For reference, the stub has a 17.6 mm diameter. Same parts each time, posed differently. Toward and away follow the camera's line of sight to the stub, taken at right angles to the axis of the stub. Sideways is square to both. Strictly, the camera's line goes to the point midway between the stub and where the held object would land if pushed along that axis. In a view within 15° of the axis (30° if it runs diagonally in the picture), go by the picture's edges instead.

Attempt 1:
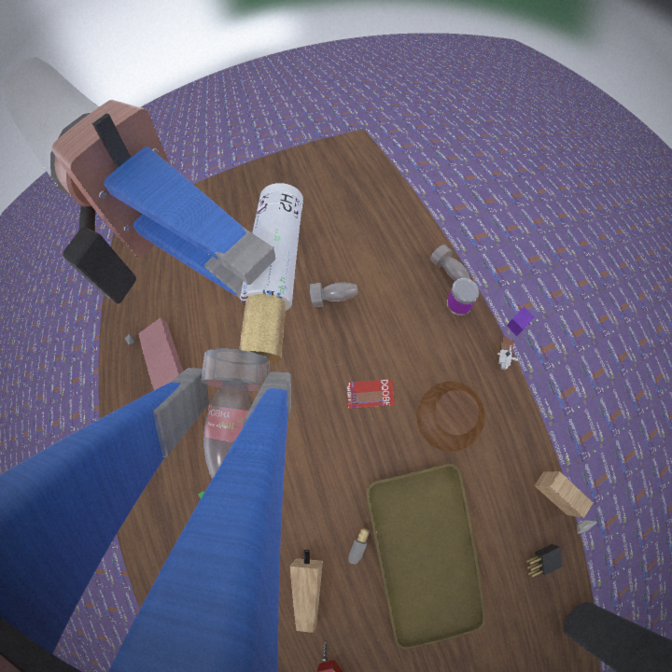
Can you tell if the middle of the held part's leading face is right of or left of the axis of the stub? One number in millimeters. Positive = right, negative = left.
-9

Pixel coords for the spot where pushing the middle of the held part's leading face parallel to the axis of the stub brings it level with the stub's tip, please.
[237, 356]

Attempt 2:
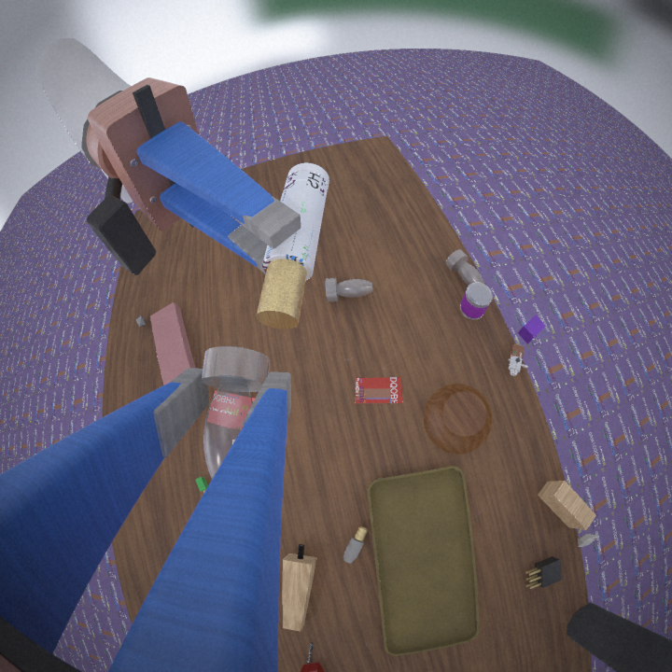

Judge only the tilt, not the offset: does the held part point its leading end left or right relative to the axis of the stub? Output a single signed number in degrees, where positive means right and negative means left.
-5

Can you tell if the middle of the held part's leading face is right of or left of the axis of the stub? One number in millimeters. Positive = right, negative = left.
-13

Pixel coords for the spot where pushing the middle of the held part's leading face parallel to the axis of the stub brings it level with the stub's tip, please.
[245, 321]

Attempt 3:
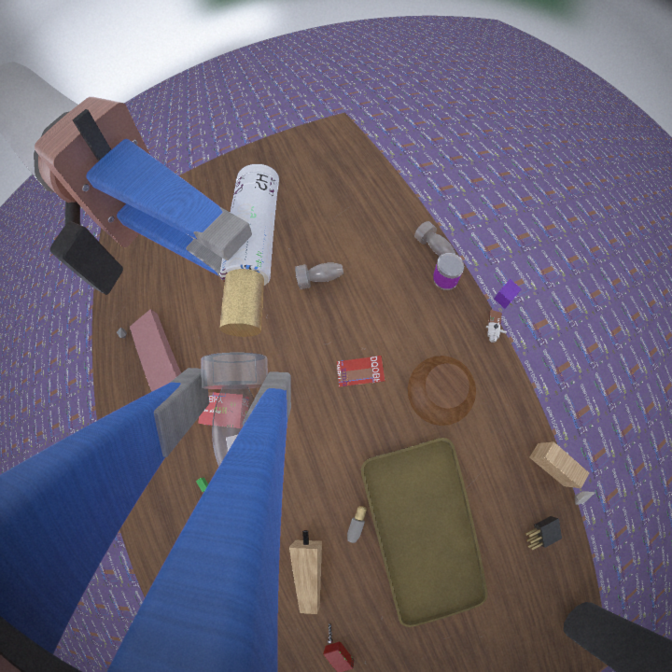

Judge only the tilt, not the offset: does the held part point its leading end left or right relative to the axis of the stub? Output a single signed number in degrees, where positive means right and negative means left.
-5

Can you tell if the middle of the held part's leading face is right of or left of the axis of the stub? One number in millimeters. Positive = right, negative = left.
-2

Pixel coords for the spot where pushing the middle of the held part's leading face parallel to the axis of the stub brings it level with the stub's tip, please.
[235, 329]

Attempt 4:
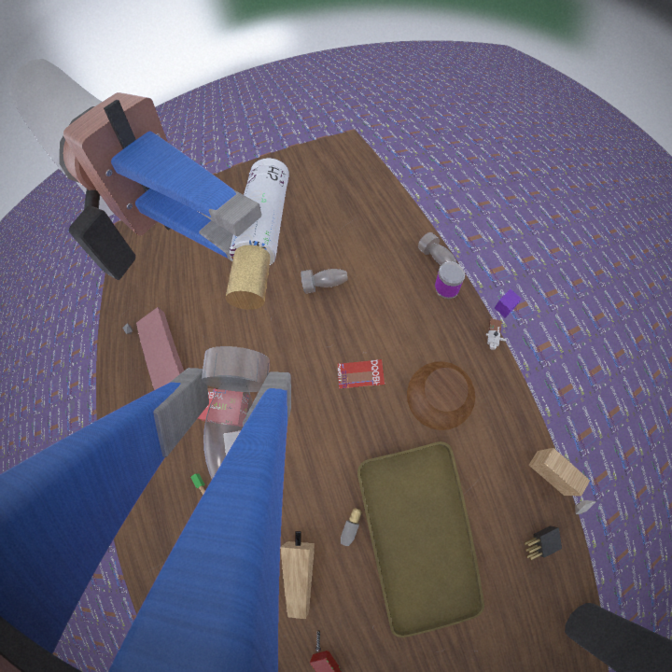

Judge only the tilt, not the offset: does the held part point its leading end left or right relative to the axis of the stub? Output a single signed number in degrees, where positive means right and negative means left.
0

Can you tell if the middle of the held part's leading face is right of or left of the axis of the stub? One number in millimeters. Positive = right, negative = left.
0

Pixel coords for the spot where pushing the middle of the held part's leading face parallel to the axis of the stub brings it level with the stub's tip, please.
[244, 300]

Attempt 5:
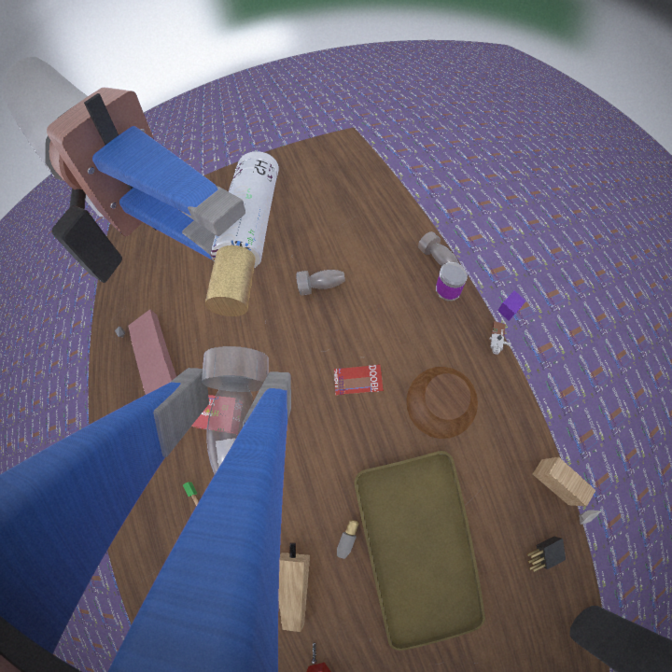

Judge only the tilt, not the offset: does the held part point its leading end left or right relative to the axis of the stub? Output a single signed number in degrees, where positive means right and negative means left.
-3

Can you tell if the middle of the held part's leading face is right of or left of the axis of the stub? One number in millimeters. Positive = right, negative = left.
7

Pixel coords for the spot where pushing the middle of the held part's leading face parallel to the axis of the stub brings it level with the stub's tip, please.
[241, 319]

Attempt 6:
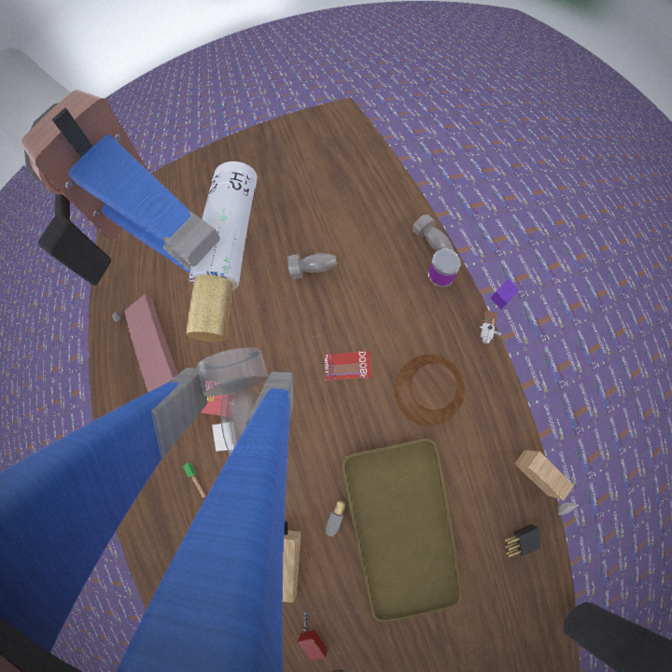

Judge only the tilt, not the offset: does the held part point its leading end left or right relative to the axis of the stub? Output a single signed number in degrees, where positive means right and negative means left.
-18

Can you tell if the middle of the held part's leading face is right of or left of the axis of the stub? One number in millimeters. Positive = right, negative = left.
10

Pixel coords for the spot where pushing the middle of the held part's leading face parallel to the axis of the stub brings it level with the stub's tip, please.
[230, 338]

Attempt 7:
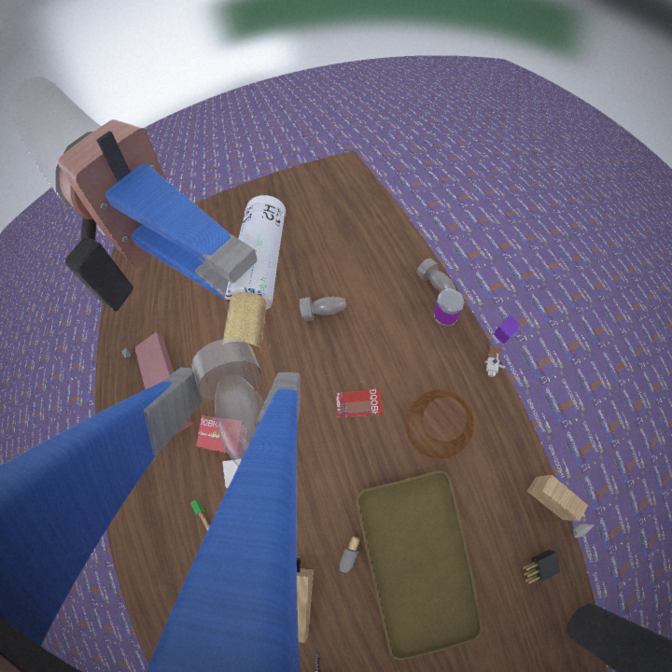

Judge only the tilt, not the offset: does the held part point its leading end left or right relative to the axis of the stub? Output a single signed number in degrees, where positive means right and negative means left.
-22

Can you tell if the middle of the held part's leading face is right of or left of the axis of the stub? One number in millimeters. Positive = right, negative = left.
-8

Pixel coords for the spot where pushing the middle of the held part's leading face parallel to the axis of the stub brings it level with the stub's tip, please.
[224, 345]

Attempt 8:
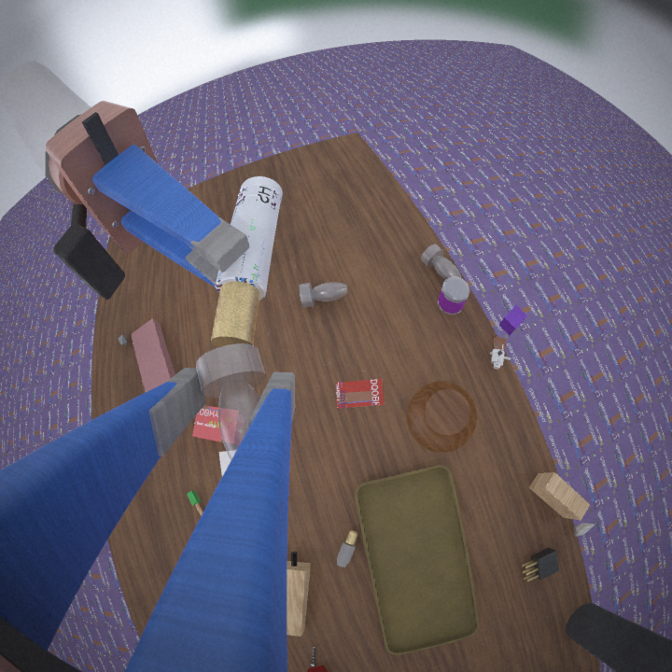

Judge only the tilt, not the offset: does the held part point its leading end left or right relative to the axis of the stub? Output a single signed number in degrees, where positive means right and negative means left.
-20

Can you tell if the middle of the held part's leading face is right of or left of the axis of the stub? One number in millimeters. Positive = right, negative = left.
-1

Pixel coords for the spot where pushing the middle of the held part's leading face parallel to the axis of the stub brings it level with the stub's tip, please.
[228, 347]
